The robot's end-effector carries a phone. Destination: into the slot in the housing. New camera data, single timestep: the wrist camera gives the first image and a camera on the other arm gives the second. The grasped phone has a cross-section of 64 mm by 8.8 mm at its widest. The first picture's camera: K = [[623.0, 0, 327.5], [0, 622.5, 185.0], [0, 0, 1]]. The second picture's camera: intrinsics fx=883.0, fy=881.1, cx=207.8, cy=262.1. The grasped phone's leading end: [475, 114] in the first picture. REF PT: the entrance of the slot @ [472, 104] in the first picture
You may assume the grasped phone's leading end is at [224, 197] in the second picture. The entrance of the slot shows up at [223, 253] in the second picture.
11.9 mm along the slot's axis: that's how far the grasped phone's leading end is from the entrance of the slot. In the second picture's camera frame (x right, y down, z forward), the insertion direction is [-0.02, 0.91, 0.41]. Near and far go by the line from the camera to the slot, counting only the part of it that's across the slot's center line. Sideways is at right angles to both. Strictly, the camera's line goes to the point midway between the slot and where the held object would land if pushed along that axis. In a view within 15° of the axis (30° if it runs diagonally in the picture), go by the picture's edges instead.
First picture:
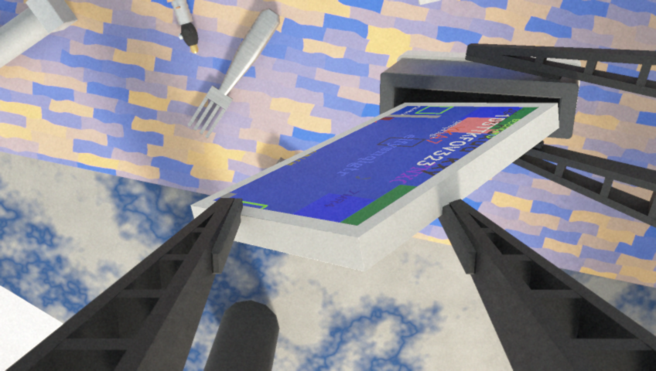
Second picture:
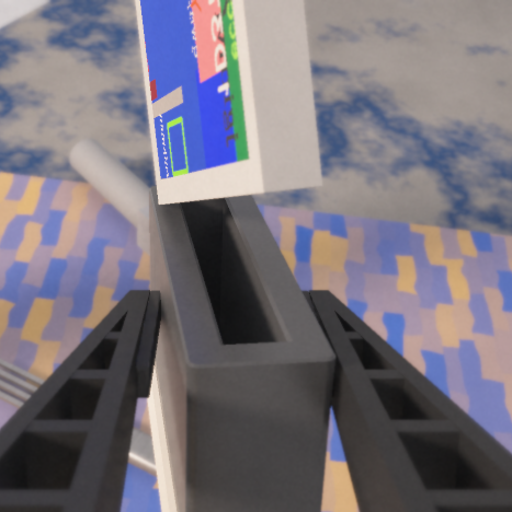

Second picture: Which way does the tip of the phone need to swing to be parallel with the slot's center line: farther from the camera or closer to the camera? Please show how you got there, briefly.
If it were straight, the phone would be seen about 70° from end-on
It's seen about 90° from end-on
Its tail end leans 90 - 70 = 20° farther from the camera, so its tip points closer to the camera
So: farther
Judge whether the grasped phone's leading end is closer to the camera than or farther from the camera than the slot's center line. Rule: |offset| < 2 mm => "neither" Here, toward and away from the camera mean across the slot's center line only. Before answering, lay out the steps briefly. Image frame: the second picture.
The second picture: tip at [224, 197], slot at [223, 253]
The first picture: tip at [475, 114], slot at [472, 104]
Let g be the gap along the axis, d the offset away from the second picture's camera, and s the offset to the right in the second picture
s ≈ 0.0 mm
In the second picture it looks 9.8 mm out along the axis: 0.92 g + 0.4 d = 9.8
In the first picture it looks 2.8 mm across the axis (right is positive): -0.97 d - 0.26 s = 2.8
Solving: g = 11.9 mm, d = -2.9 mm
So: closer
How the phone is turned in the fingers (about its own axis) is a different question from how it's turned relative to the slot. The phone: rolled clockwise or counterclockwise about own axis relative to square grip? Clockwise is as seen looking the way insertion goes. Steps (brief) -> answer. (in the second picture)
Across its tip, its midline runs from [200, 200] to [248, 194]
Square in the fingers, that would run from [199, 200] to [250, 194]
So it's rolled about 14° counterclockwise
So: counterclockwise
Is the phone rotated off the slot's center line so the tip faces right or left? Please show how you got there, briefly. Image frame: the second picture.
Tip at [224, 197]
30 mm back along its center line: [205, 23]
If it were straight, that would be at [229, 20]
The difference has a component of 25.1 px left
At about 6.06 px/mm, that's 25.1 / 6.06 = 4.1 mm
Its tail end leans asin(4.1 / 30) = 8° that way, so its tip points right
So: right
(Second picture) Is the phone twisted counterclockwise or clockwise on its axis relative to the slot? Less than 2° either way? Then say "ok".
counterclockwise
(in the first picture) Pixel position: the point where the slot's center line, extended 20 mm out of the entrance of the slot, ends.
[465, 117]
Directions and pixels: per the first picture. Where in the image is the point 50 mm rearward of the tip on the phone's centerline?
[401, 157]
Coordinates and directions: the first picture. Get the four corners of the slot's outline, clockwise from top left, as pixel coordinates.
[393, 87], [560, 98], [557, 123], [393, 110]
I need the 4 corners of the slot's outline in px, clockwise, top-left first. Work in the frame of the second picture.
[178, 193], [223, 192], [287, 339], [223, 342]
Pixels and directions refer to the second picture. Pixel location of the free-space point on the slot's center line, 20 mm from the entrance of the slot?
[226, 147]
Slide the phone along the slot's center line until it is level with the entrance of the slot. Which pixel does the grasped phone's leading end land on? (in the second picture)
[223, 260]
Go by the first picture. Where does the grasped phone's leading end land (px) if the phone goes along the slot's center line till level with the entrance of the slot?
[479, 106]
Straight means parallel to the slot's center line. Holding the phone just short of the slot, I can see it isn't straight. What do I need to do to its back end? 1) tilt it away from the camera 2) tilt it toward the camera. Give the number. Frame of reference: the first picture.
2
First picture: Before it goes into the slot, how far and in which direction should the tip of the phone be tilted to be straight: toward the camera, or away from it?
13° away from the camera
